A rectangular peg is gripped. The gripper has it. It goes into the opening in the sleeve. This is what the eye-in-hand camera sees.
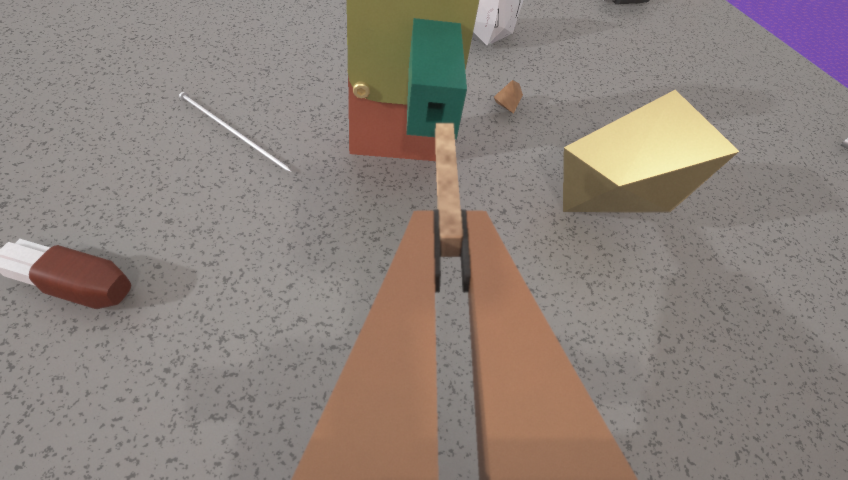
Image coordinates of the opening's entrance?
(435, 113)
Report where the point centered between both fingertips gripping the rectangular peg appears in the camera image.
(449, 218)
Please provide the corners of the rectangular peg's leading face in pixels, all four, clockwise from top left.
(435, 122), (453, 122), (452, 144), (435, 144)
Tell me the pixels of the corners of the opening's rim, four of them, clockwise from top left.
(428, 101), (445, 103), (442, 123), (425, 122)
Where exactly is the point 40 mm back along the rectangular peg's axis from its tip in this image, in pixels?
(449, 228)
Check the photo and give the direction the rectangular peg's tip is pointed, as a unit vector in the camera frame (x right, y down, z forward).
[-0.01, -0.73, 0.68]
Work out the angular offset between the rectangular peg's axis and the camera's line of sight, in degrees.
35°
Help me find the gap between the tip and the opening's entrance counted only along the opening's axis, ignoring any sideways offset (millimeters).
12.1 mm
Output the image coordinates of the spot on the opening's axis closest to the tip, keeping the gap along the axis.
(436, 137)
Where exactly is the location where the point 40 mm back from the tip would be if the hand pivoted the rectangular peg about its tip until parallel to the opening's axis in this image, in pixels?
(448, 236)
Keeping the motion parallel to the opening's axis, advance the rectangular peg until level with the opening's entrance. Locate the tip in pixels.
(443, 109)
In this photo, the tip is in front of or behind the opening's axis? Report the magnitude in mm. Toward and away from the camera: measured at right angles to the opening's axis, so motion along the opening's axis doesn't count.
In front, 1.2 mm
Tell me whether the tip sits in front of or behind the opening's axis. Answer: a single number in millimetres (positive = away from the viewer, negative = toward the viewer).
-1.2
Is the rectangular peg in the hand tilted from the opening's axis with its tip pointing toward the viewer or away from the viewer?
Away
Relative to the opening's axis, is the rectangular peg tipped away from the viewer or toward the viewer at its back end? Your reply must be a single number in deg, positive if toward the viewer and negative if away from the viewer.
4
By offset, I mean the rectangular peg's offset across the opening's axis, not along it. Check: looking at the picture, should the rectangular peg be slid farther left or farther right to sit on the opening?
Farther left
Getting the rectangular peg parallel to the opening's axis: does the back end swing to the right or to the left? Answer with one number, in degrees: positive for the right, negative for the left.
-1
